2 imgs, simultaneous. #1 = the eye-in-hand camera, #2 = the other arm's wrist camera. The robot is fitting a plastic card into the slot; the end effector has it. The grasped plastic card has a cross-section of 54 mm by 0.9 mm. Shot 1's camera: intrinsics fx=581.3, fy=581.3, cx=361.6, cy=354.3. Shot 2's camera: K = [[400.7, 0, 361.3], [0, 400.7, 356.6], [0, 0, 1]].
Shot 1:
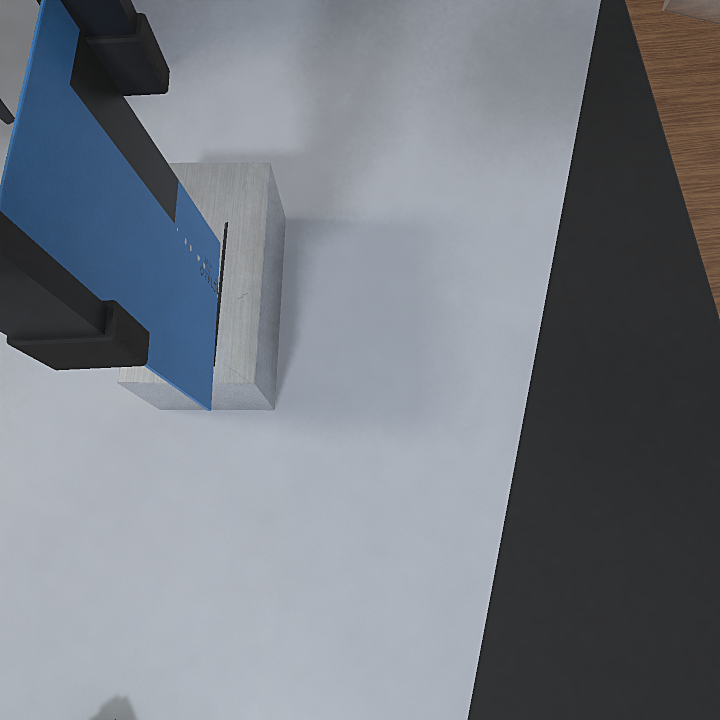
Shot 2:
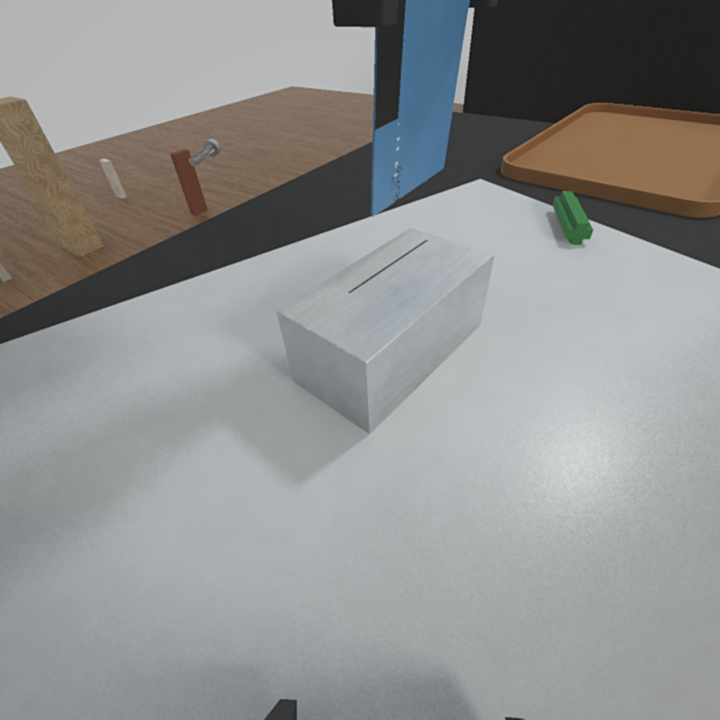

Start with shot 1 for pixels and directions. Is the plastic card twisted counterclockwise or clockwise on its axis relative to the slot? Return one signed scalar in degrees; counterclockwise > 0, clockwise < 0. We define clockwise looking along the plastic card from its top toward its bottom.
3
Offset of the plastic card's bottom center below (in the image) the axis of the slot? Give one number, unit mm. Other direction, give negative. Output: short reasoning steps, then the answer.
Bottom at (214, 322), slot at (220, 291)
Gap along the axis ≈ 23.5 mm
Pushed straight in, it lands at (233, 348)
Its miss has a component of 57.3 px down in the image
Scale that way ≈ 2.75 px/mm
Offset = 57.3 / 2.75 = 20.8 mm
So: 20.8
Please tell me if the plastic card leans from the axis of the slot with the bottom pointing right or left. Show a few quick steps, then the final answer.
Bottom at (214, 322)
50 mm back along its center line: (131, 229)
If it were straight, that would be at (152, 237)
The difference has a component of 22.9 px left
At about 4.62 px/mm, that's 22.9 / 4.62 = 5.0 mm
Its top leans asin(5.0 / 50) = 6° that way, so its bottom points right
So: Right
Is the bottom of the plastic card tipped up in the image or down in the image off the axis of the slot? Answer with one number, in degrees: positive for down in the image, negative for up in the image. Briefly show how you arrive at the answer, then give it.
Bottom at (214, 322)
50 mm back along its center line: (131, 229)
If it were straight, that would be at (152, 237)
The difference has a component of 9.4 px up in the image
At about 4.16 px/mm, that's 9.4 / 4.16 = 2.3 mm
Its top leans asin(2.3 / 50) = 3° that way, so its bottom points down in the image
So: 3
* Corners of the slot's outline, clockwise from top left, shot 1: (224, 224), (228, 224), (215, 363), (211, 363)
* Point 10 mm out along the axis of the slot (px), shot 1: (212, 278)
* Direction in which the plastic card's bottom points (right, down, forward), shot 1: [0.12, 0.35, 0.93]
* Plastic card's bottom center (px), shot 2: (410, 190)
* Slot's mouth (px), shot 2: (391, 264)
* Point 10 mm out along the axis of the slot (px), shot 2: (391, 243)
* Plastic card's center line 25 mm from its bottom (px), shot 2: (416, 127)
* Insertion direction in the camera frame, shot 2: [0.04, 0.72, 0.69]
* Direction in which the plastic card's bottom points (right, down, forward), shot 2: [0.00, 0.65, 0.76]
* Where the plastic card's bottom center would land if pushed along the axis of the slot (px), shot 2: (408, 241)
